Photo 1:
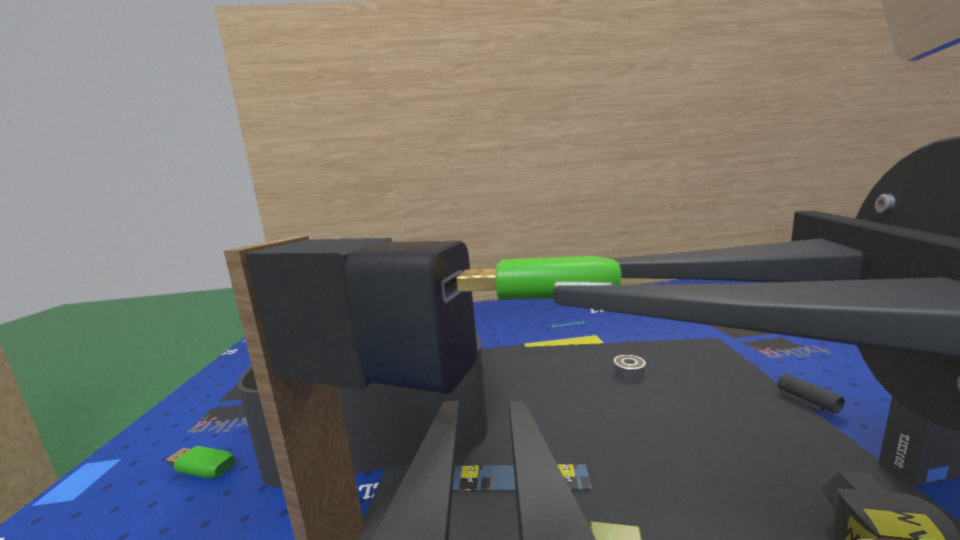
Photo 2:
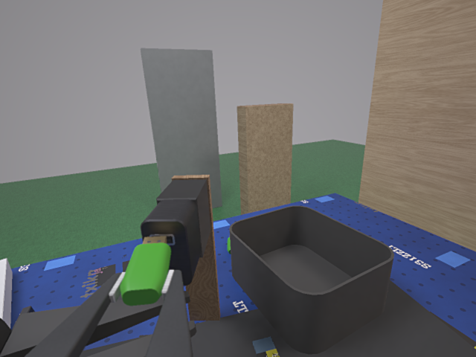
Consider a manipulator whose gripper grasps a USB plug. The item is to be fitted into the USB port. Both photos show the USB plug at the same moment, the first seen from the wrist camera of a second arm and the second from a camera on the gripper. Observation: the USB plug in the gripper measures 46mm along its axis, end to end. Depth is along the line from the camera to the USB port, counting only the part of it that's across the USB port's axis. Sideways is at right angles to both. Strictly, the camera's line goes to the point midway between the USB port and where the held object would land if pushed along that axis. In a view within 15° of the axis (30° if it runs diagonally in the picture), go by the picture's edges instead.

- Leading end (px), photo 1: x=461, y=280
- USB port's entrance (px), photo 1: x=453, y=285
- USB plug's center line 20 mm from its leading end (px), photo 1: x=526, y=278
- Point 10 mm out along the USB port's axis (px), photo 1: x=482, y=286
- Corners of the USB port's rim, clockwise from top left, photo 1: x=443, y=283, x=460, y=272, x=462, y=287, x=445, y=299
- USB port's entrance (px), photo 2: x=162, y=239
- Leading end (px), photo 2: x=155, y=239
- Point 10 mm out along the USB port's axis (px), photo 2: x=156, y=249
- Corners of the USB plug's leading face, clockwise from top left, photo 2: x=144, y=236, x=166, y=235, x=166, y=242, x=145, y=243
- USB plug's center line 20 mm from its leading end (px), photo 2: x=150, y=260
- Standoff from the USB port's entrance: 4.1 mm
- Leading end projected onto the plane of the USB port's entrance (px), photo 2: x=158, y=236
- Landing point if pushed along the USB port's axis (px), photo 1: x=449, y=280

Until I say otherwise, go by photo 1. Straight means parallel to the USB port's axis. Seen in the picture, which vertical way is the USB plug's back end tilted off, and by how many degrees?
Up, 3°

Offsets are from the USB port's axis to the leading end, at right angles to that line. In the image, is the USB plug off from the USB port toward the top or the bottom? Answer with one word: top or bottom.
top

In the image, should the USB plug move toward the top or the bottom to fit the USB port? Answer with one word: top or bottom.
bottom

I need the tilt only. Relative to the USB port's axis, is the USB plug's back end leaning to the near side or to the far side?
Far side

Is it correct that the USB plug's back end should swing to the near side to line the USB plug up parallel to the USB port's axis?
Yes
